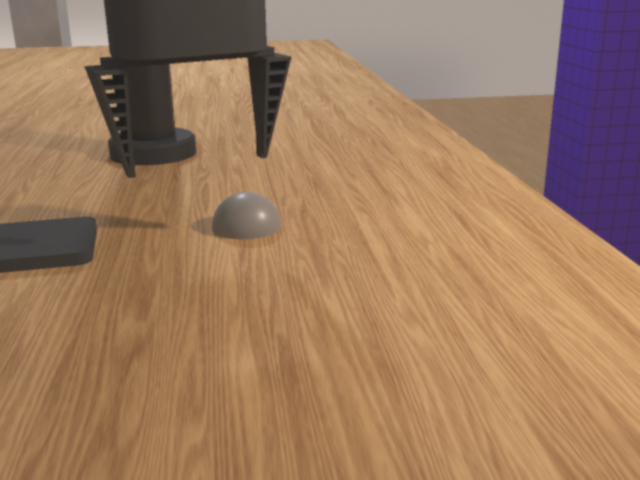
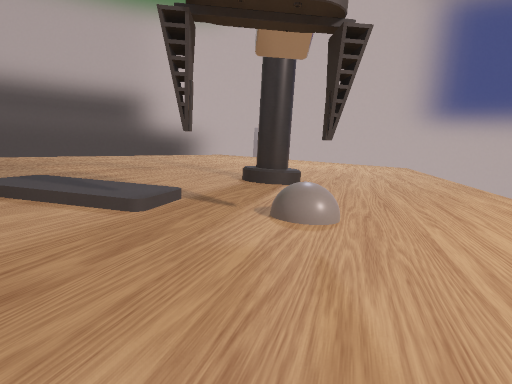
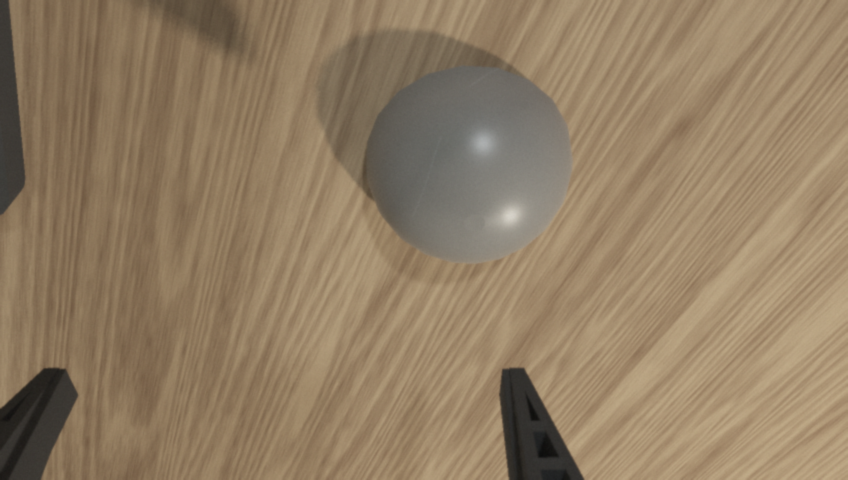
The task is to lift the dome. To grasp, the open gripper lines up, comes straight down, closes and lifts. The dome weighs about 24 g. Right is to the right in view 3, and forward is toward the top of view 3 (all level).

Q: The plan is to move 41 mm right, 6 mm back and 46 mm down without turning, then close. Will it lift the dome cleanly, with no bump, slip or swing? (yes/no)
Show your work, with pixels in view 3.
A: Open fingertips: (299, 261) and (636, 261)
Their height above the table: 13 mm
Way in: clear.
The fingers overlap it by 6 mm from their tips.
They meet a corner or a slope.
That's too steep for friction to hold.
Answer: no

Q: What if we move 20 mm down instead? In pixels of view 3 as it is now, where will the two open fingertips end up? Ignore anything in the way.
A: (107, 313) and (492, 313)
